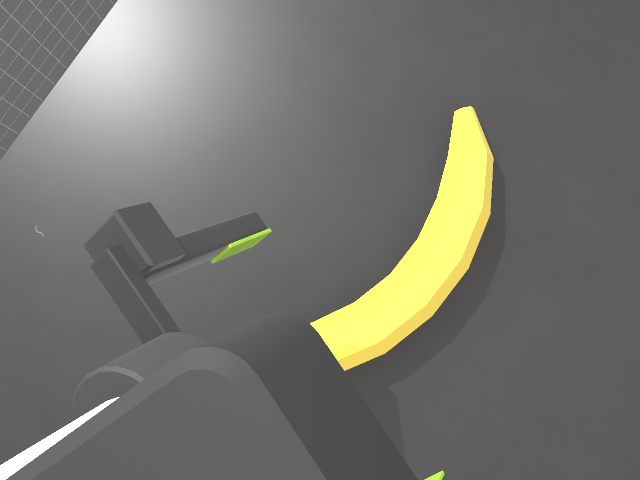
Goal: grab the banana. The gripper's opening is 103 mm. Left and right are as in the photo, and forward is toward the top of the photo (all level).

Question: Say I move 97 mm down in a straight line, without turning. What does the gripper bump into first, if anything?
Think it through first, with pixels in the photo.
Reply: Path of the gripper's tip: [345, 355] to [337, 341]
Height above the table: 86 mm to -11 mm
After 85 mm, a finger hits the table at [395, 437].
Answer: The table
